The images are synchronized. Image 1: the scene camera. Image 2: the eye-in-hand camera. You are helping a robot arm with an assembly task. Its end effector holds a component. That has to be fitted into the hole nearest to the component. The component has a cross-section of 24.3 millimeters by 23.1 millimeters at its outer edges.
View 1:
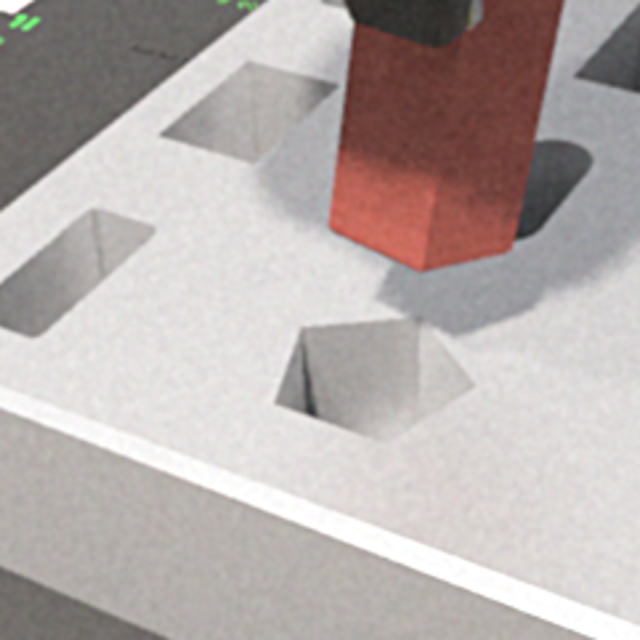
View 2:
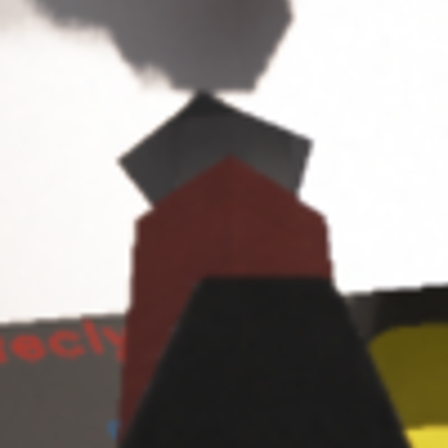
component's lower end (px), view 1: (418, 231)
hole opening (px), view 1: (371, 373)
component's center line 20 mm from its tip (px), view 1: (443, 83)
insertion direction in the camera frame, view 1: [0.01, 0.67, 0.74]
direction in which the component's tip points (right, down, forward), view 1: [-0.13, 0.76, 0.64]
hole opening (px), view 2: (219, 174)
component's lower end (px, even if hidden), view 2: (231, 239)
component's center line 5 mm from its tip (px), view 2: (232, 262)
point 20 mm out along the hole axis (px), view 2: (216, 281)
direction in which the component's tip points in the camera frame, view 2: [-0.04, -0.70, 0.71]
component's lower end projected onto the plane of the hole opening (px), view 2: (233, 131)
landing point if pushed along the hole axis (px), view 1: (416, 351)
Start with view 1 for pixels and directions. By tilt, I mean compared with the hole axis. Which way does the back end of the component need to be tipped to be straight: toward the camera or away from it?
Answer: The back end needs to be tipped toward the camera.
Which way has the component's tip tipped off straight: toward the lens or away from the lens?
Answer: Toward the lens, by 8°.
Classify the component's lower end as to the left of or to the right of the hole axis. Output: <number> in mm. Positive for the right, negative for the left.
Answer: 6.3
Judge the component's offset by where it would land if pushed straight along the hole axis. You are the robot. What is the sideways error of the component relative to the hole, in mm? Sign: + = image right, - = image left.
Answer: +6.3 mm
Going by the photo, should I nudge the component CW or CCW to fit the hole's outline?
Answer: Nudge it 8° CCW.
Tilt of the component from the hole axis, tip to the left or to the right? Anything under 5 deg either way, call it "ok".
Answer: left
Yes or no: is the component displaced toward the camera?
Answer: No
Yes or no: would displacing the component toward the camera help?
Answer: Yes
